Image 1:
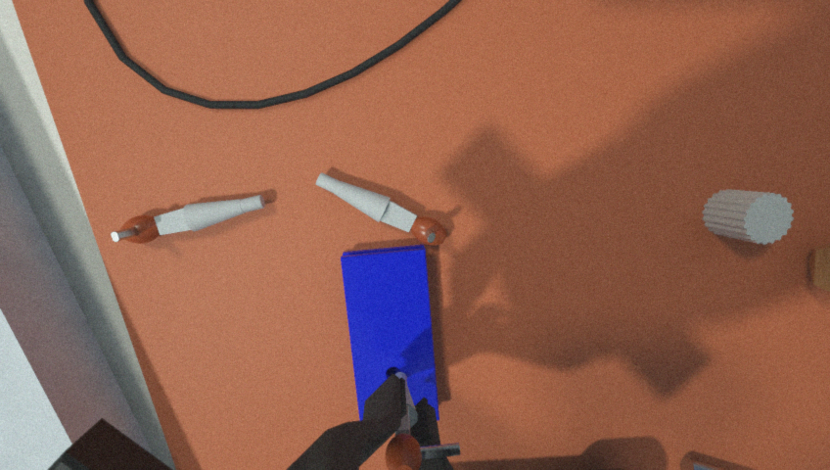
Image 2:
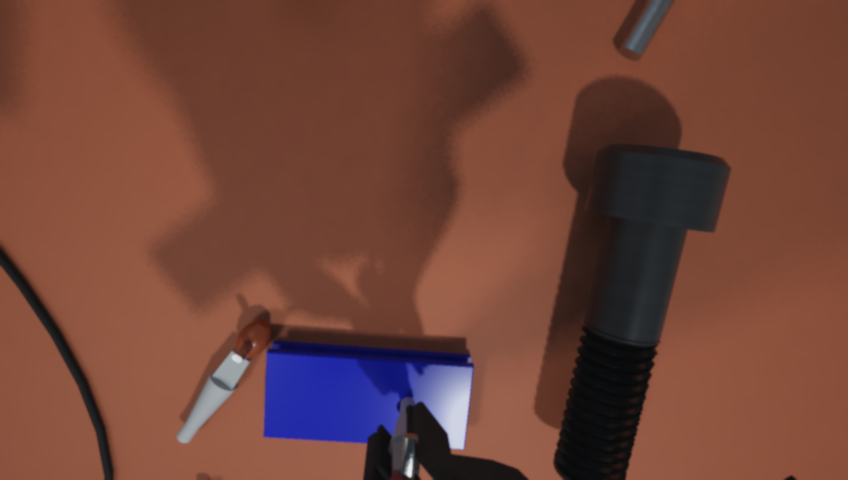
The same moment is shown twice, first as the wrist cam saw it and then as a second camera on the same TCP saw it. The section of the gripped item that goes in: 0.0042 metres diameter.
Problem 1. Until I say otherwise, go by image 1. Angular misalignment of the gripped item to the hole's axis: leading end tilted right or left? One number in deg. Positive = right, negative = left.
0
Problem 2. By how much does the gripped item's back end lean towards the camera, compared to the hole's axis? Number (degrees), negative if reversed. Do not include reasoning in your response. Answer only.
1
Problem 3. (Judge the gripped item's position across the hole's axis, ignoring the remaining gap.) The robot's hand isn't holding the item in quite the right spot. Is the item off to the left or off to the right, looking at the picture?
It's off to the right.
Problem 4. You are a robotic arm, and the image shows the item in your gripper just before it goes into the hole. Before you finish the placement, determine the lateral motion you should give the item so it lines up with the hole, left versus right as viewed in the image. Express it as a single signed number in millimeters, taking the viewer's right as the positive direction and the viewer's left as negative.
-2.1 mm
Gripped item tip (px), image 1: (400, 377)
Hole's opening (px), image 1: (393, 373)
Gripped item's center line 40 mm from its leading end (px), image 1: (403, 463)
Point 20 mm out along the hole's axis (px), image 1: (393, 409)
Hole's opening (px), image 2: (405, 406)
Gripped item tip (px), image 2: (407, 403)
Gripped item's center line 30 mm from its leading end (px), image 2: (405, 471)
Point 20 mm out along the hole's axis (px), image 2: (405, 448)
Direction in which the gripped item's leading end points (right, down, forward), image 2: [-0.02, -0.17, 0.99]
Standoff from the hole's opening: 2.0 mm
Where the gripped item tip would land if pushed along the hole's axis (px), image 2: (407, 400)
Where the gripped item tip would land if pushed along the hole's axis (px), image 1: (399, 374)
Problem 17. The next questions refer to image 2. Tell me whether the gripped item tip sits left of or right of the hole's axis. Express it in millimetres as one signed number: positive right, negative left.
0.7
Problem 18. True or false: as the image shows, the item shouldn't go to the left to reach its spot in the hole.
False
